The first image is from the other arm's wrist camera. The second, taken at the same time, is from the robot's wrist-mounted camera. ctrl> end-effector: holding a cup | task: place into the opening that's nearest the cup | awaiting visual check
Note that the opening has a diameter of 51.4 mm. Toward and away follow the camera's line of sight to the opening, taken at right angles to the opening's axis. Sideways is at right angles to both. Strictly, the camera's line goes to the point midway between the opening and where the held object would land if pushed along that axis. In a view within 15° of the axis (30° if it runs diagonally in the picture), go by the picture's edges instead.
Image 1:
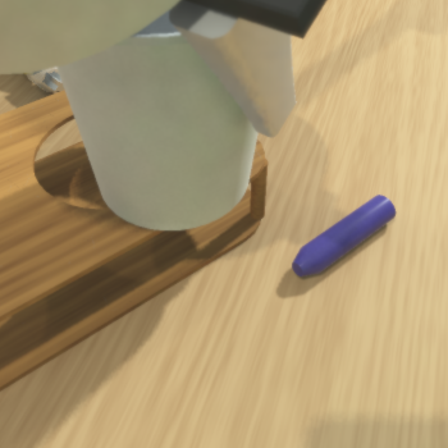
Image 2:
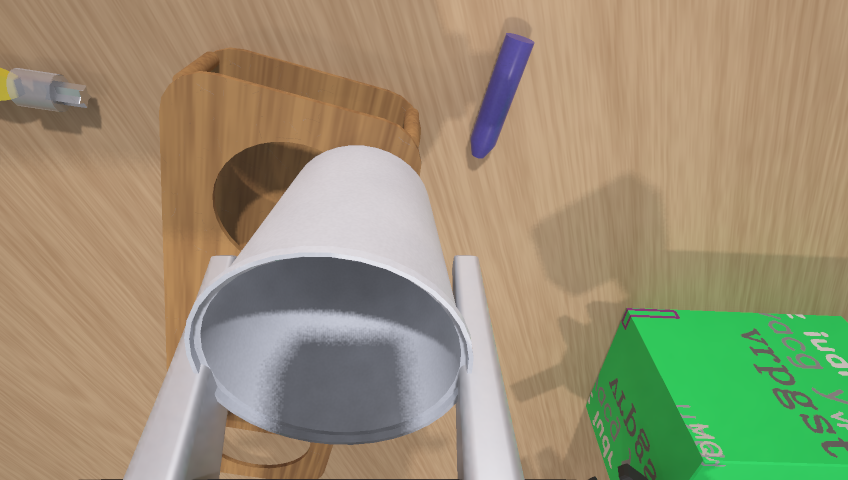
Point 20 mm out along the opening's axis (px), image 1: (107, 98)
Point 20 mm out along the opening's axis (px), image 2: (278, 250)
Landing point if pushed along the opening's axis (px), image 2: (361, 208)
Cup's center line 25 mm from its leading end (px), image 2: (352, 256)
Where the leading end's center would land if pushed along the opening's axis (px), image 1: (174, 175)
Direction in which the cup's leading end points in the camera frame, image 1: [0.02, 0.79, 0.62]
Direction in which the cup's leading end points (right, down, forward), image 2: [0.00, -0.58, 0.81]
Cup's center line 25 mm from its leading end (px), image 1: (169, 106)
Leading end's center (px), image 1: (174, 174)

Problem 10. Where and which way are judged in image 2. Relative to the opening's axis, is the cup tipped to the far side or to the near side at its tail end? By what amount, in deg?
0.0°
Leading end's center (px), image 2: (361, 209)
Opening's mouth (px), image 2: (292, 214)
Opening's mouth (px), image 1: (115, 150)

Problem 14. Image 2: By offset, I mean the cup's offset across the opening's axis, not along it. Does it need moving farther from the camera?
Yes.

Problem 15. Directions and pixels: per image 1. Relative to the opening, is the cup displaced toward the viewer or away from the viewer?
Toward the viewer

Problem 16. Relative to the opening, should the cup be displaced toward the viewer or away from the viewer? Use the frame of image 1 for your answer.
Away from the viewer
